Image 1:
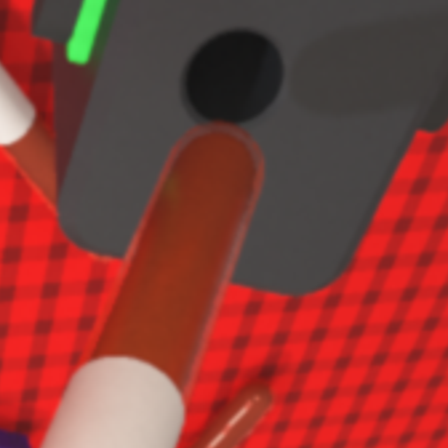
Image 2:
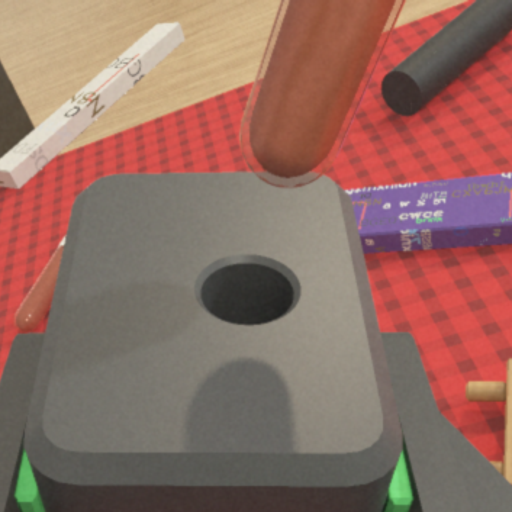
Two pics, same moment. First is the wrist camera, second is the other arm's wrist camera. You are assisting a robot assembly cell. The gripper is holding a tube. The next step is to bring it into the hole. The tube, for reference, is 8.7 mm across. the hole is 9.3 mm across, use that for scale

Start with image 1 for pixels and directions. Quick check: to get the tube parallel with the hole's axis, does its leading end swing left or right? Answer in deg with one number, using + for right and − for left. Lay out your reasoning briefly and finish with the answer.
Leading end at [223, 150]
30 mm back along its center line: [150, 339]
If it were straight, that would be at [262, 350]
The difference has a component of 106.8 px left
At about 13.44 px/mm, that's 106.8 / 13.44 = 7.9 mm
Its rear end leans asin(7.9 / 30) = 15° that way, so its leading end points right
So: -15
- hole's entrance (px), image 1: [235, 82]
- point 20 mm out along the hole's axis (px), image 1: [259, 191]
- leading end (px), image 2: [273, 179]
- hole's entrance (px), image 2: [247, 288]
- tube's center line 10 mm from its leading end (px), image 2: [315, 69]
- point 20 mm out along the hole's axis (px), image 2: [256, 97]
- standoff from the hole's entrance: 11.7 mm
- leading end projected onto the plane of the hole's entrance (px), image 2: [266, 279]
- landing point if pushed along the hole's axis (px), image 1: [211, 89]
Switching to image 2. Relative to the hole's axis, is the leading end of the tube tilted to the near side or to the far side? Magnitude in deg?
near side, 5°
